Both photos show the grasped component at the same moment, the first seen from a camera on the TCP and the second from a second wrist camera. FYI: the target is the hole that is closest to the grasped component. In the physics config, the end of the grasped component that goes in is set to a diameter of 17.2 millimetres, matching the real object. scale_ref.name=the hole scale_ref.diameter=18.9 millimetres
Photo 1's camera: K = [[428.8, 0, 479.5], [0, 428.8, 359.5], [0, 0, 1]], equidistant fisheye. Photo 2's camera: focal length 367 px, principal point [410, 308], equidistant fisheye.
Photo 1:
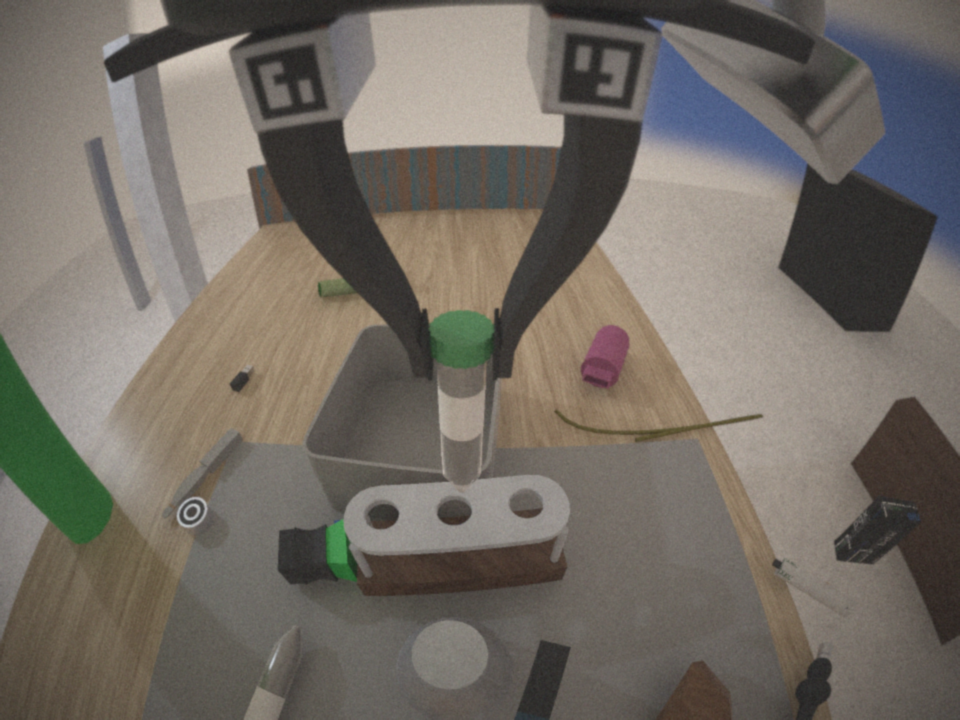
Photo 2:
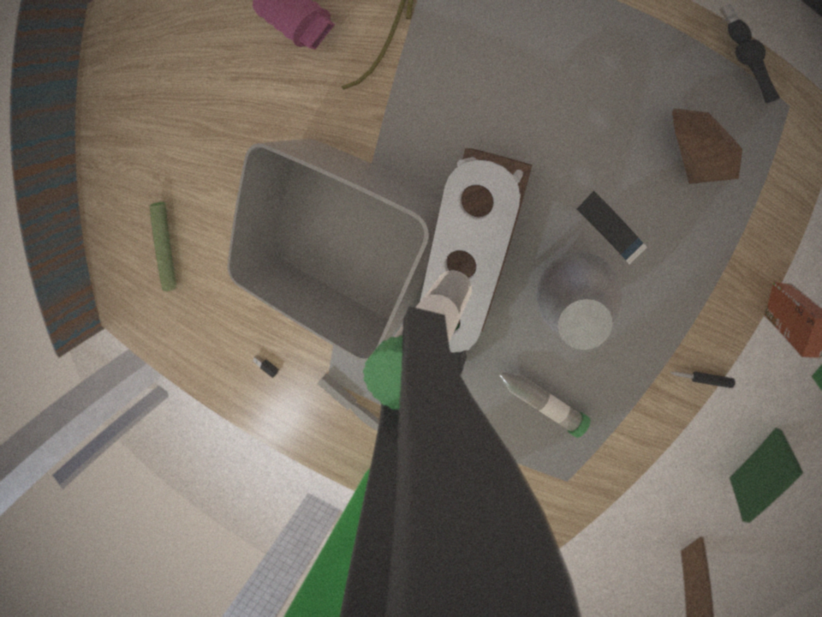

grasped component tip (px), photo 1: [461, 489]
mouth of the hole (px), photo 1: [454, 509]
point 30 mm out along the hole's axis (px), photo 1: [451, 477]
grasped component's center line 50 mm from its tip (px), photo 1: [461, 417]
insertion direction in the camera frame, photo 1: [0.00, 0.78, 0.62]
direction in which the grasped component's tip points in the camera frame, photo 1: [-0.03, 0.78, 0.63]
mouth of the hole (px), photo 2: [460, 266]
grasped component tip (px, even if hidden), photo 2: [460, 277]
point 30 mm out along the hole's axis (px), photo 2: [448, 285]
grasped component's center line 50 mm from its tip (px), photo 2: [434, 319]
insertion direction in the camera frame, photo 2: [0.33, -0.42, 0.84]
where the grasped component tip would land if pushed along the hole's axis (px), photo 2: [469, 261]
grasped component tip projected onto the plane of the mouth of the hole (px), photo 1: [463, 516]

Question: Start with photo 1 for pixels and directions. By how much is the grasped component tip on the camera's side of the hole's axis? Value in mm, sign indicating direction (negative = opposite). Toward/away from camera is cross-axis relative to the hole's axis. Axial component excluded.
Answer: 4

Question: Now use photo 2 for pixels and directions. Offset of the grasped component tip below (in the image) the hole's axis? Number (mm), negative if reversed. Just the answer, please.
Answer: -4

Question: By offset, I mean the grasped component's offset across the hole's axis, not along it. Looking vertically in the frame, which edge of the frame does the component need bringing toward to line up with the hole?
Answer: The bottom edge
